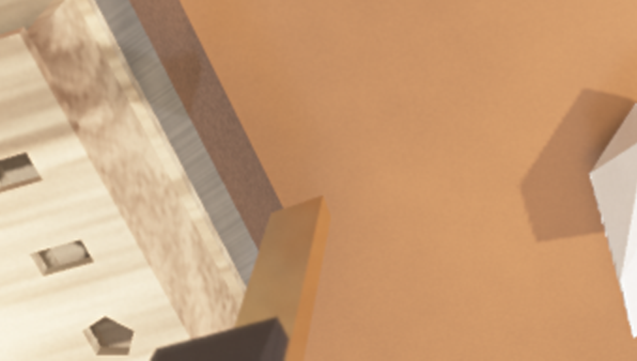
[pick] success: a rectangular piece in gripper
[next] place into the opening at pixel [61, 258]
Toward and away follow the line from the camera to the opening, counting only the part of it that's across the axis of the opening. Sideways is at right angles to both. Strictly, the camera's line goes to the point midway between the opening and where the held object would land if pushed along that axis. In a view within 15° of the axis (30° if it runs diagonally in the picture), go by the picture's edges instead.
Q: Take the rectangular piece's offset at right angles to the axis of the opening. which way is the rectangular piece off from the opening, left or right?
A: right
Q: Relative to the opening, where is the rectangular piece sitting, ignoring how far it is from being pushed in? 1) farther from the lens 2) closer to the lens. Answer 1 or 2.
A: 2
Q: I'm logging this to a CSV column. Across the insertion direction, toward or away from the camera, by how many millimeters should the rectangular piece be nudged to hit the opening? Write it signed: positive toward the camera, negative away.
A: -31.8
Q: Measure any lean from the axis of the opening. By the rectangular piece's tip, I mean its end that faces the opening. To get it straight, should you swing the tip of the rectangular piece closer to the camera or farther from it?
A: closer
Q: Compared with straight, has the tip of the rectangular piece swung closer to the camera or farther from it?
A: farther
